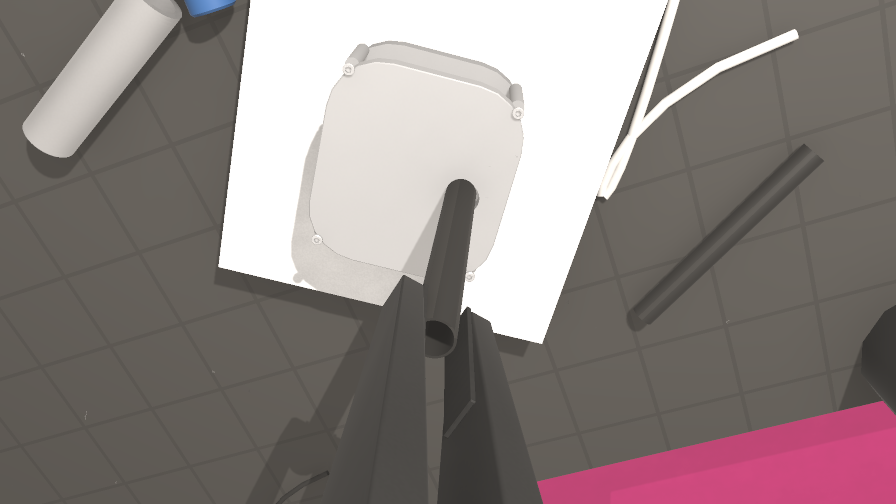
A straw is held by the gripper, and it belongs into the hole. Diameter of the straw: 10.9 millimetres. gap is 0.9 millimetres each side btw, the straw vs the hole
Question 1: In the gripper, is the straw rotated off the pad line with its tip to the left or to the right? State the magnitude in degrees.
right, 4°
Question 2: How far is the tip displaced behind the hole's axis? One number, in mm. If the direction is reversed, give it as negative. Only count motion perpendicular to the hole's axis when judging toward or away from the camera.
-2.8
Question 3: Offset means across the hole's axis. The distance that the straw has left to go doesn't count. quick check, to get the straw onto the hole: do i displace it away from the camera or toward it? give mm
away from the camera, 2.8 mm
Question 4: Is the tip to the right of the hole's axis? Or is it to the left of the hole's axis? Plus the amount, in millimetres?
left, 0.4 mm
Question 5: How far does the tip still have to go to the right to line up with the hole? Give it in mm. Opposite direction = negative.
0.4
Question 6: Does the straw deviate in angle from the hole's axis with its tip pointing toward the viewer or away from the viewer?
away
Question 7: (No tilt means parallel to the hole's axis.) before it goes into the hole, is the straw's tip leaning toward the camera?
no
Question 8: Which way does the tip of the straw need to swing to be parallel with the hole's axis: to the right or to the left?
left
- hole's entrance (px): (461, 198)
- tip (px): (461, 193)
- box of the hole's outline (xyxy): [444, 182, 479, 214]
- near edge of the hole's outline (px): (463, 181)
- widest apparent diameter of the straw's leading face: 31 px
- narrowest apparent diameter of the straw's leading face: 29 px
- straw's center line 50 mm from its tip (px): (450, 250)
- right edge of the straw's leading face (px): (476, 195)
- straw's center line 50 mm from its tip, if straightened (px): (454, 257)
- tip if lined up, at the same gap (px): (461, 200)
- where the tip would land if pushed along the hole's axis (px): (461, 190)
